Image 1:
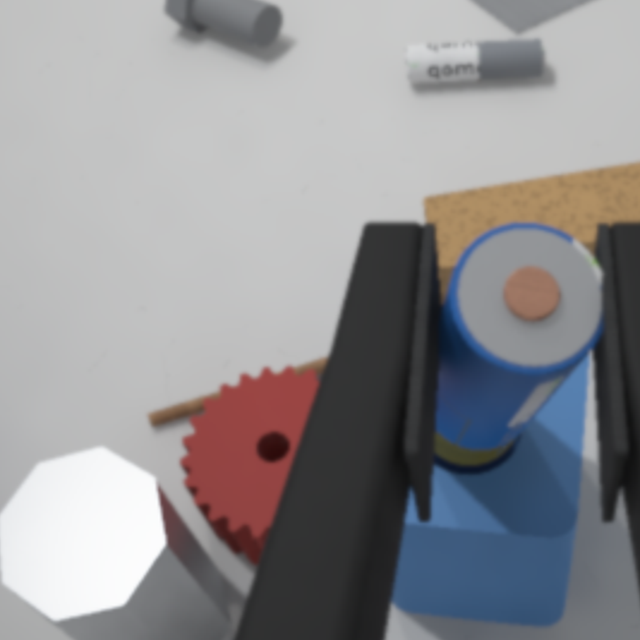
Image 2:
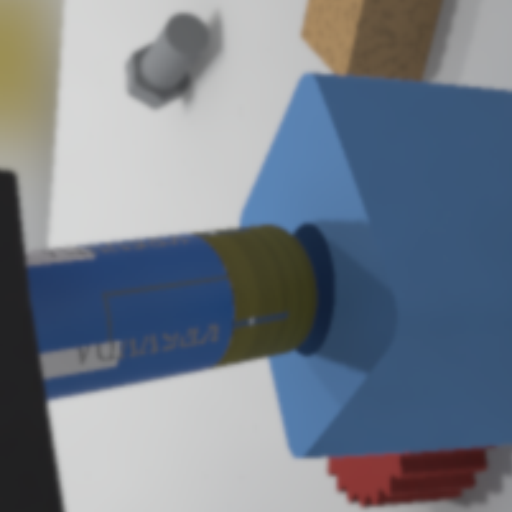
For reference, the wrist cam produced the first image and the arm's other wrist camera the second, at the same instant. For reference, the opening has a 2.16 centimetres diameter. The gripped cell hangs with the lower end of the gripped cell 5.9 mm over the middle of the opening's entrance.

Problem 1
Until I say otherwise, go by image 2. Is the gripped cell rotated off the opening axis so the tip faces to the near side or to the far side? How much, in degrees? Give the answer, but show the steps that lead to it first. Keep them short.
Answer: If it were straight, the gripped cell would be seen about 67° from end-on
It's seen about 49° from end-on
Its tail end leans 67 - 49 = 18° to the near side, so its tip points to the far side
Answer: far side, 18°
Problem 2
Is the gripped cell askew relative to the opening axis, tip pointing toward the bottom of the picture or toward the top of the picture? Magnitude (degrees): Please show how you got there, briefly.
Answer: Tip at (273, 289)
30 mm back along its center line: (118, 313)
If it were straight, that would be at (92, 288)
The difference has a component of 24.2 px toward the bottom of the picture
At about 6.74 px/mm, that's 24.2 / 6.74 = 3.6 mm
Its tail end leans asin(3.6 / 30) = 7° that way, so its tip points toward the top of the picture
Answer: up, 7°
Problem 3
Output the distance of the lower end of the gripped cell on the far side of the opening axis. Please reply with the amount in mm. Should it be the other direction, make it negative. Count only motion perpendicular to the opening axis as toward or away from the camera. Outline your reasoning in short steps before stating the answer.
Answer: Image 2: tip at (273, 289), opening at (306, 289)
Image 1: tip at (467, 413), opening at (468, 428)
Let g be the gap along the axis, d the offset away from image 2's camera, and s the offset downward in image 2
s ≈ 0.0 mm
In image 2 it looks 5.3 mm out along the axis: 0.91 g + 0.42 d = 5.3
In image 1 it looks 0.1 mm across the axis (right is positive): -0.69 d - 0.73 s = 0.1
Solving: g = 5.9 mm, d = -0.1 mm
Answer: -0.1
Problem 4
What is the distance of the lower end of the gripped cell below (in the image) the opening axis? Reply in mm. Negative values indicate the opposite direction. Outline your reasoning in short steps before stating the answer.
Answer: Tip at (273, 289), opening at (306, 289)
Gap along the axis ≈ 5.9 mm
Pushed straight in, it lands at (306, 289)
Its miss has a component of 0.3 px toward the top of the picture
Scale that way ≈ 6.2 px/mm
Offset = 0.3 / 6.2 = 0.0 mm
Answer: 0.0
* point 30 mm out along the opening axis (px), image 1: (461, 344)
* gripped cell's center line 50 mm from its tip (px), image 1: (506, 340)
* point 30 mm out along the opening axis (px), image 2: (129, 289)
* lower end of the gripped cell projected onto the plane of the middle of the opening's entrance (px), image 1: (469, 428)
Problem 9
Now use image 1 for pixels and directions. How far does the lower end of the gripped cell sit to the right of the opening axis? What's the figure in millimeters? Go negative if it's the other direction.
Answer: 0.1
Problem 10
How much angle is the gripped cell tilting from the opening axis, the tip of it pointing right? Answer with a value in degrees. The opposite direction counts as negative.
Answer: -8
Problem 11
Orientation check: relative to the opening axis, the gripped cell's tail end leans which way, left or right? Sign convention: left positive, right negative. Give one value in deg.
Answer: -8
